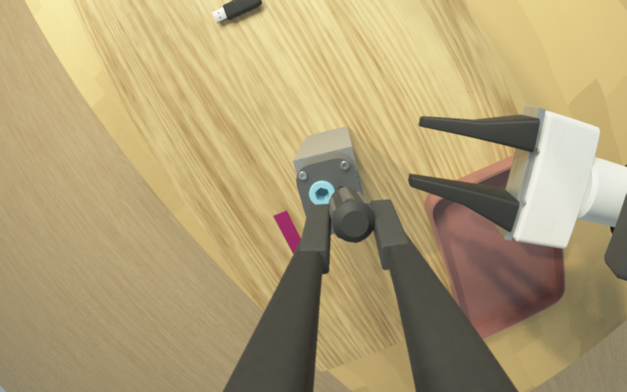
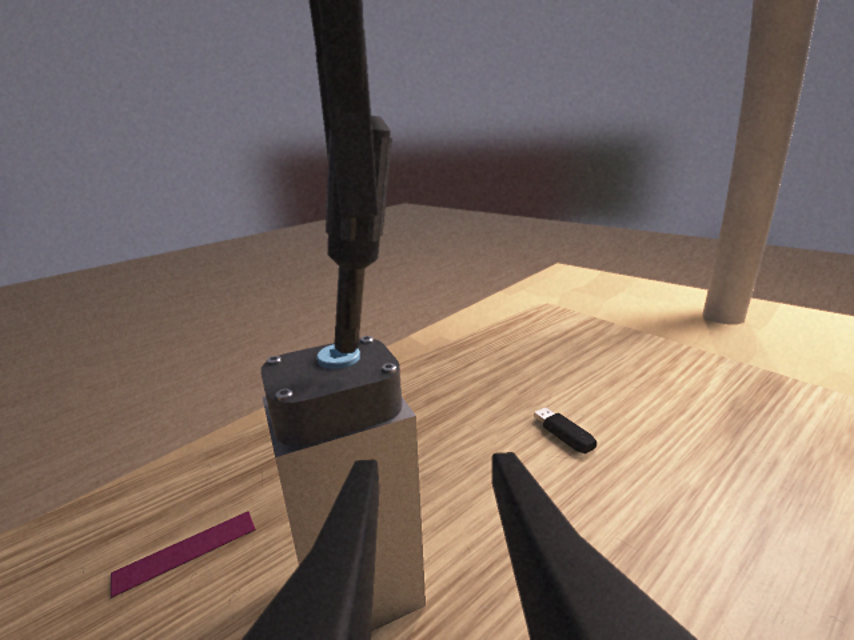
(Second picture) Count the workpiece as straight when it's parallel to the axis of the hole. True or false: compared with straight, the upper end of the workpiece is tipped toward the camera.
True
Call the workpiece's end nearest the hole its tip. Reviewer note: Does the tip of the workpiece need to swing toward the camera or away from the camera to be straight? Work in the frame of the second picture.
The tip needs to swing 3.7° toward the camera.
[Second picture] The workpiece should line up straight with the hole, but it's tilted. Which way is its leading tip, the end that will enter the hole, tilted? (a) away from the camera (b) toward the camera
a
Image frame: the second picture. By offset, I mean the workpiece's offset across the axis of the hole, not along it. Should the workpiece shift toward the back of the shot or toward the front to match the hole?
Toward the back
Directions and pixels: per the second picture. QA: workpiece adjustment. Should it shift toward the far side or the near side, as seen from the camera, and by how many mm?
Far side, 11 mm
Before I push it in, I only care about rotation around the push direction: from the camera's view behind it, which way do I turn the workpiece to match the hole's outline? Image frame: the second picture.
Counterclockwise
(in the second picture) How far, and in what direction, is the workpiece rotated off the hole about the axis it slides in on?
9.4 degrees clockwise
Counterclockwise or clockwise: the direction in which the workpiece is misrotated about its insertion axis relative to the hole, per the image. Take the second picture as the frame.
clockwise
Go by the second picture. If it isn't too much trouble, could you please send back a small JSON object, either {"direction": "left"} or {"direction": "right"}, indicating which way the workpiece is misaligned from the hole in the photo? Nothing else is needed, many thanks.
{"direction": "right"}
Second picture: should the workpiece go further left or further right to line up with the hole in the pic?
further left
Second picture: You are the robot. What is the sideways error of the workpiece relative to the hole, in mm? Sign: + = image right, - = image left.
+3 mm
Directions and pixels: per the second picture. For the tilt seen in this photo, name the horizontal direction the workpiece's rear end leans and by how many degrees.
Right, 9.4°
